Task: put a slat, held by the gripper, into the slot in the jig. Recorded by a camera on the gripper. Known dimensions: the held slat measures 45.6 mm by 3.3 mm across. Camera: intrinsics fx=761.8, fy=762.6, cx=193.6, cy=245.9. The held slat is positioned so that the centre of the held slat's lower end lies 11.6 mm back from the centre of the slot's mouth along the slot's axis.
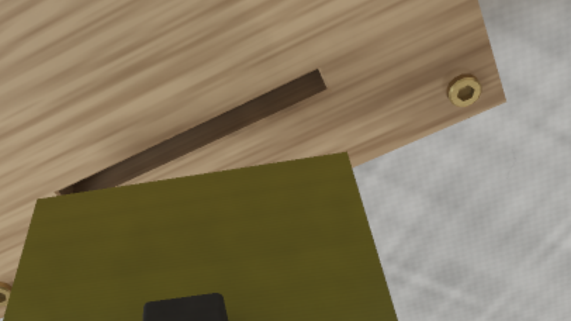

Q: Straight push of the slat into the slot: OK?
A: Not yet. Turn the slat 17° anticlockwise, as seen from its tail end. Then slide it straight in.
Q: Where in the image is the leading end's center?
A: [190, 184]
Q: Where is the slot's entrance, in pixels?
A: [187, 143]
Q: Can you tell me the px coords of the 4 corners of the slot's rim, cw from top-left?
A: [57, 192], [318, 69], [327, 90], [70, 209]
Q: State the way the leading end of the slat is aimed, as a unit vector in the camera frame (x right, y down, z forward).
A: [0.00, -0.62, 0.78]
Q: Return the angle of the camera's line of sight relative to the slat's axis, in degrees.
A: 34°
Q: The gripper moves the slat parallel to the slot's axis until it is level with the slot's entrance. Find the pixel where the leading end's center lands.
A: [188, 143]
